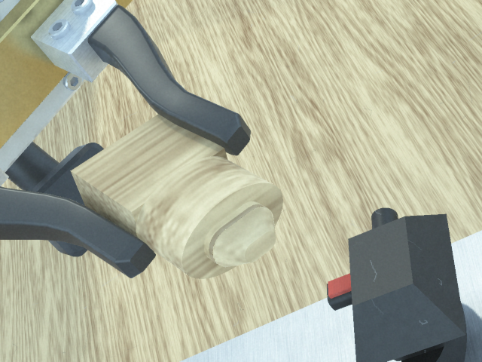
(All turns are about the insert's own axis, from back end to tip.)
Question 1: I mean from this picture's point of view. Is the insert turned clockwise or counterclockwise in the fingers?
Clockwise
